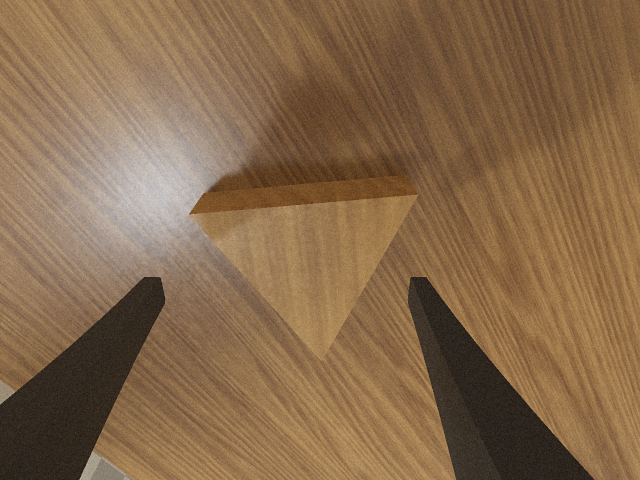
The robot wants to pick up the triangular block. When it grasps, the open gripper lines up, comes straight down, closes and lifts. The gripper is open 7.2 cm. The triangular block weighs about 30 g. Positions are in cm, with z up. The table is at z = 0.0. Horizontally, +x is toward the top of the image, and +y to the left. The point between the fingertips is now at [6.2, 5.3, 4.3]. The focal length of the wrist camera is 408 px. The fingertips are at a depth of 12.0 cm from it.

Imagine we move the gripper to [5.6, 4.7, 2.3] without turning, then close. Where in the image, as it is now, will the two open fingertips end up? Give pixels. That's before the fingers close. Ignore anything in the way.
[203, 271] and [413, 271]

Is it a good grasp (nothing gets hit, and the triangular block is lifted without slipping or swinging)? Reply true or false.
false

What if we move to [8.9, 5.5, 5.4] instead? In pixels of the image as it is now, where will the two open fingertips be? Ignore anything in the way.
[116, 221] and [417, 221]

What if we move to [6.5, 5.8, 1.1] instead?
[177, 233] and [377, 233]

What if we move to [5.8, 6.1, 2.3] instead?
[160, 266] and [371, 266]
